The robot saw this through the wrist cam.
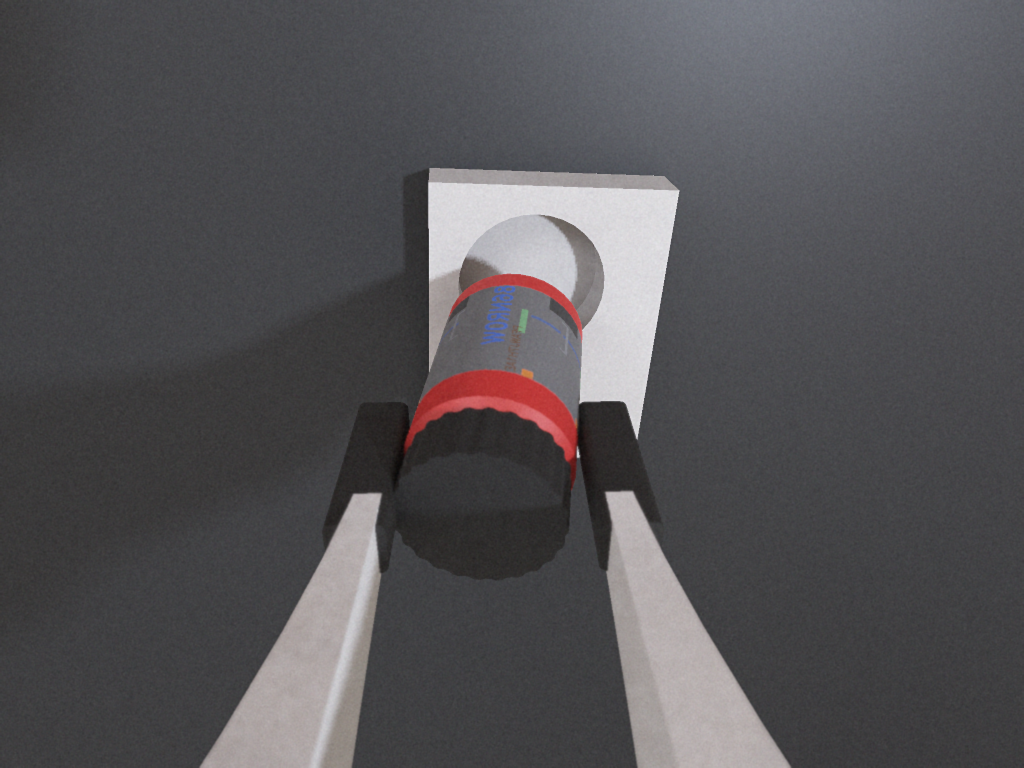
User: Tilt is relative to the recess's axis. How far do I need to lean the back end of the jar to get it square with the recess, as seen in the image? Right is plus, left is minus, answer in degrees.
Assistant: 11°
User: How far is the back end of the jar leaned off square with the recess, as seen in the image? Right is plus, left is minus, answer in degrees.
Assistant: -11°
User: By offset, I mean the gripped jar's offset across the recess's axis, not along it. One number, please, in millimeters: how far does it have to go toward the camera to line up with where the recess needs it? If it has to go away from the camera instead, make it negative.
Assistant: +6 mm
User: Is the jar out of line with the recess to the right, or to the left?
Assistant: left
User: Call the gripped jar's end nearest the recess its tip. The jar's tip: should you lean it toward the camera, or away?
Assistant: away
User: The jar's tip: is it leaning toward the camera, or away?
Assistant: toward
